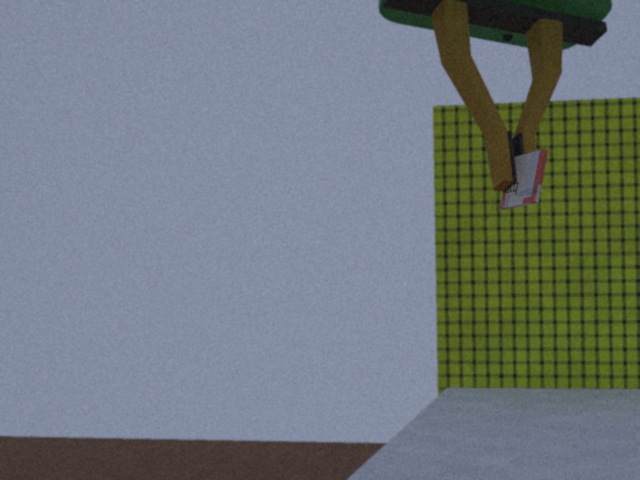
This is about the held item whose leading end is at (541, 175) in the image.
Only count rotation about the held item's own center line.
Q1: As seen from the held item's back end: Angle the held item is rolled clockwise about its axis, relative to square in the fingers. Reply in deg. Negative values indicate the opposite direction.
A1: -7.8

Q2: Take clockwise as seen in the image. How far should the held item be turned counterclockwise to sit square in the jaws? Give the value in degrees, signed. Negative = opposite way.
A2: +7.8

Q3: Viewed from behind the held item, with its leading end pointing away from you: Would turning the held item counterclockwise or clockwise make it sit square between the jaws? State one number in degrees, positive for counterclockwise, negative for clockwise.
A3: -7.8

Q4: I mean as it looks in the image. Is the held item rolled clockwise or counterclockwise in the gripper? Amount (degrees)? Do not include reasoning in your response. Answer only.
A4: 7.8° clockwise
